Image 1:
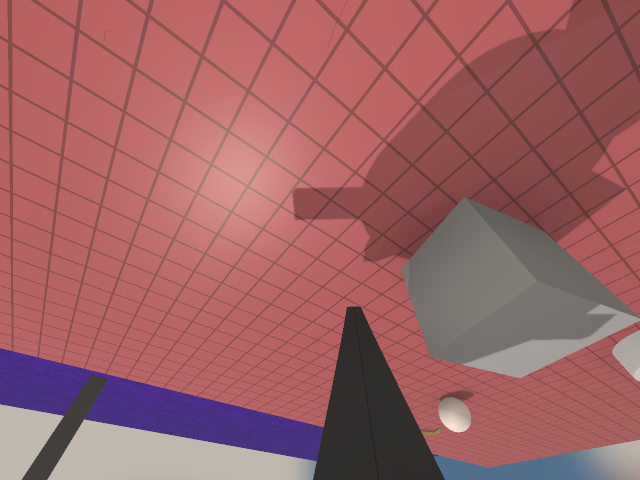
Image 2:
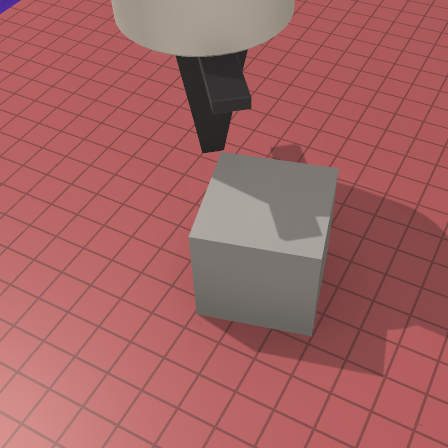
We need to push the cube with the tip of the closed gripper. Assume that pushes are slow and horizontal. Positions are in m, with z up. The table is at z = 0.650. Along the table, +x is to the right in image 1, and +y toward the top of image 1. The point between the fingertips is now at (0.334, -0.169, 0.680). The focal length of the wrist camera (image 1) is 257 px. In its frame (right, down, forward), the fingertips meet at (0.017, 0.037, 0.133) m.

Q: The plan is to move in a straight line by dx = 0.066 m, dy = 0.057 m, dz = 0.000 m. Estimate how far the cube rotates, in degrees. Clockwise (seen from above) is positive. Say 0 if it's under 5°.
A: 23

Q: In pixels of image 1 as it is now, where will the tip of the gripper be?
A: (542, 220)

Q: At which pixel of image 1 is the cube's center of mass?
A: (492, 288)

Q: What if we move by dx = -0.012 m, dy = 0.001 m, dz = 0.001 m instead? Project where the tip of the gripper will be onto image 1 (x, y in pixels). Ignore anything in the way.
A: (330, 312)

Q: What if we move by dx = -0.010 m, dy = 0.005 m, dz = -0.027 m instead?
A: (331, 267)
